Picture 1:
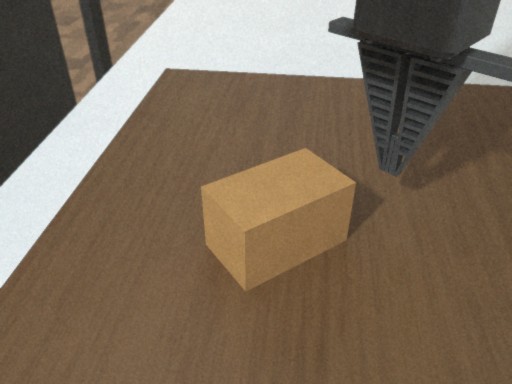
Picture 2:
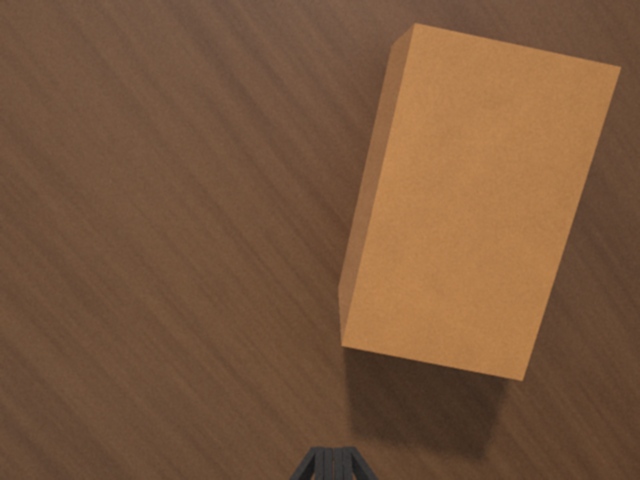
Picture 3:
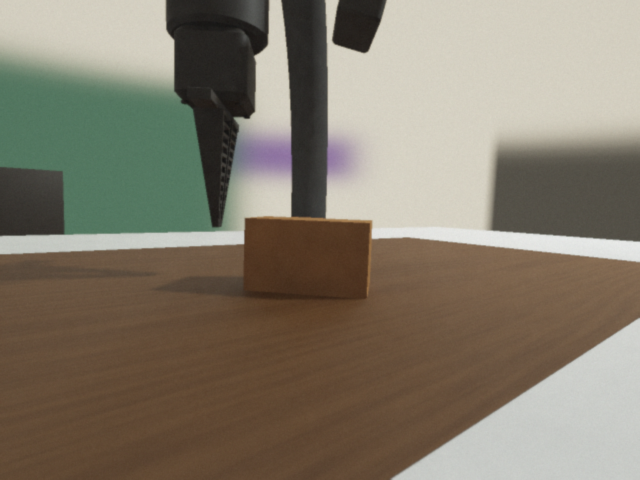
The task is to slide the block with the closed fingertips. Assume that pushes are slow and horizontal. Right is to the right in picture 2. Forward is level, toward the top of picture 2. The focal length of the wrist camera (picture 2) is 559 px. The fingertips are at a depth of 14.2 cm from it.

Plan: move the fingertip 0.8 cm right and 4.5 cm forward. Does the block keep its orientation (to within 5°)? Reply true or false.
false

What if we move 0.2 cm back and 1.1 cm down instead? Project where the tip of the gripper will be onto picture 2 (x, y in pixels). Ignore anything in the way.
[334, 438]

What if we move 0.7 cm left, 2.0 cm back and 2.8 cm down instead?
[310, 456]

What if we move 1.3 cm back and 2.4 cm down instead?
[332, 444]

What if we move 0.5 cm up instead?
[333, 466]
